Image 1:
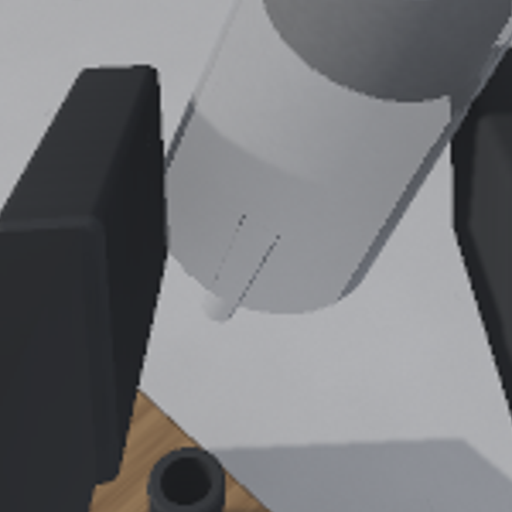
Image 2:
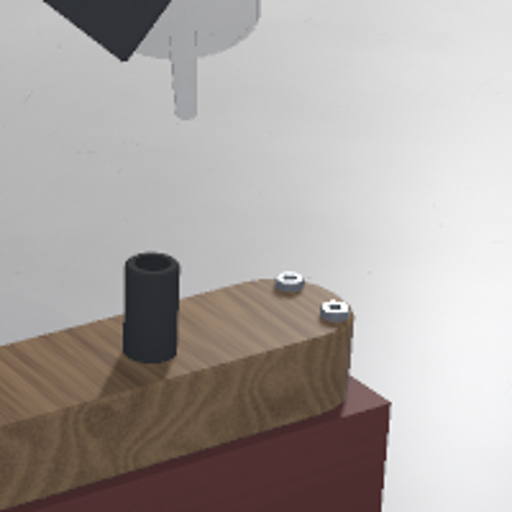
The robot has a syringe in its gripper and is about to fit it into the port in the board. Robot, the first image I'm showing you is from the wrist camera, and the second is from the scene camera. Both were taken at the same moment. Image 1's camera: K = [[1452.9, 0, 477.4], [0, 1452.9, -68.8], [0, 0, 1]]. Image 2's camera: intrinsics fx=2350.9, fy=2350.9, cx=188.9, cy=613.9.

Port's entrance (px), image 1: [186, 480]
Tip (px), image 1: [218, 308]
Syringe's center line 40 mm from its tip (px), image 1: [349, 58]
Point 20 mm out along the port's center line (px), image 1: [186, 383]
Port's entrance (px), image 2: [152, 263]
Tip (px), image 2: [186, 113]
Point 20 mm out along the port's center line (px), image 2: [156, 140]
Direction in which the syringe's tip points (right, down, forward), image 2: [0.04, 0.66, 0.75]
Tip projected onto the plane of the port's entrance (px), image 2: [180, 274]
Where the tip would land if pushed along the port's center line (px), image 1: [215, 438]

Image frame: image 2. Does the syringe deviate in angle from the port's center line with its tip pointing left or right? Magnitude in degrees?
Right, 4°

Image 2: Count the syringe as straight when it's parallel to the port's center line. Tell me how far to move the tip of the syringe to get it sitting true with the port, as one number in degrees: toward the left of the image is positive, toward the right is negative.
4°

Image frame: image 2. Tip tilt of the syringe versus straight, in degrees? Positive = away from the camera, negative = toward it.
+15°

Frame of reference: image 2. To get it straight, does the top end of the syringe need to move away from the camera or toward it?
Away

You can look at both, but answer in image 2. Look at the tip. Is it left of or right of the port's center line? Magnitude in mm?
Right, 4.4 mm

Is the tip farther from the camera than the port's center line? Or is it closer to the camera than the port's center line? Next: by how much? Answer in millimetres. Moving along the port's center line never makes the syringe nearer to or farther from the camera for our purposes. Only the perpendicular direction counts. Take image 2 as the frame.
Closer, 3.9 mm

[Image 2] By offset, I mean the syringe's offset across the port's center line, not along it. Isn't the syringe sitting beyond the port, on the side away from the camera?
No
